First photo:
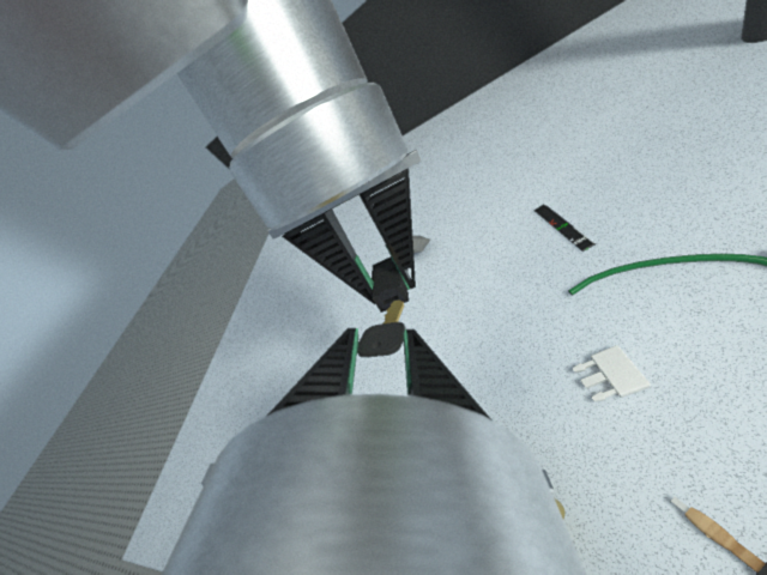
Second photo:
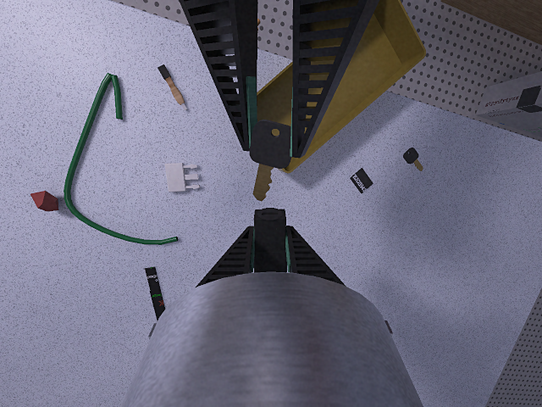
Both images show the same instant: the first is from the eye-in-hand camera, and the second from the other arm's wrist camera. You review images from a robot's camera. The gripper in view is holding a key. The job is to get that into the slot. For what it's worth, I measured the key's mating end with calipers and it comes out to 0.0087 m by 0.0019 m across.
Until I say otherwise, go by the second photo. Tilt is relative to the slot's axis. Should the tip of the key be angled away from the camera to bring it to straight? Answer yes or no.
no
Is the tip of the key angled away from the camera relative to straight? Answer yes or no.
yes
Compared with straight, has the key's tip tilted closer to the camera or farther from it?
Farther from the camera.
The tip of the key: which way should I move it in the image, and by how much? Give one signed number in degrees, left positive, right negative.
-13°
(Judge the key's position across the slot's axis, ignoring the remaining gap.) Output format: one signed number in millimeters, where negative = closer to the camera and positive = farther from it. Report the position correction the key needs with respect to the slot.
3.2
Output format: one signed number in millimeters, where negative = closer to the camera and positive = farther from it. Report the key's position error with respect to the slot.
-3.2
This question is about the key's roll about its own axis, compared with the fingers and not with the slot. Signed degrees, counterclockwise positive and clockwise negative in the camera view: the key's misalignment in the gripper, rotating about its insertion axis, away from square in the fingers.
21°
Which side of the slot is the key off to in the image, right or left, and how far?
Left, 5.6 mm
